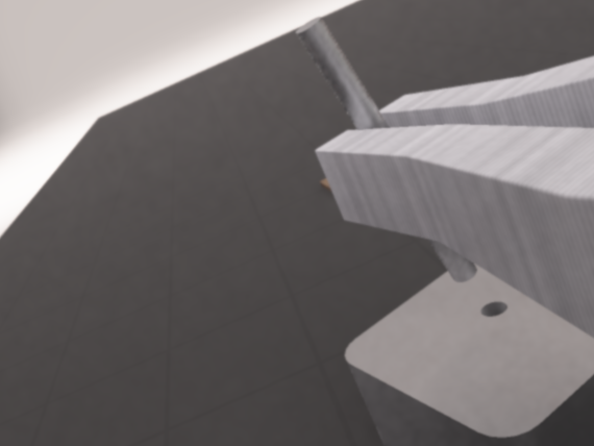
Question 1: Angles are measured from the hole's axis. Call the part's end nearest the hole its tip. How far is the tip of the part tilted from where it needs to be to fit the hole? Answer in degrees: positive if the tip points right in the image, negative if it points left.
+9°
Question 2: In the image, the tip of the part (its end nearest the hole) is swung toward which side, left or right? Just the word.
right
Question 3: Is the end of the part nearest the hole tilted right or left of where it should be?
right
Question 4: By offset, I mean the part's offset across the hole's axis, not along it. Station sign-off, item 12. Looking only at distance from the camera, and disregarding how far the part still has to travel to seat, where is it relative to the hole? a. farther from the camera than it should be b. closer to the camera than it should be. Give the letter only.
b
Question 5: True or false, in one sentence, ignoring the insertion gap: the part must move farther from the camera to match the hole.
True, it must move farther from the camera.
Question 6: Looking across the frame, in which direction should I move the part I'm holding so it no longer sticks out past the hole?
To the right.
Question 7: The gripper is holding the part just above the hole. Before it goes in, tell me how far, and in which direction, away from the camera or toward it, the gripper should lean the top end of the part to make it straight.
8 degrees, away from the camera
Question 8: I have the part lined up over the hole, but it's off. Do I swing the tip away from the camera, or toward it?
Toward the camera.
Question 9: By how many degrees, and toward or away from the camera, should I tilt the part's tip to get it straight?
8 degrees, toward the camera.
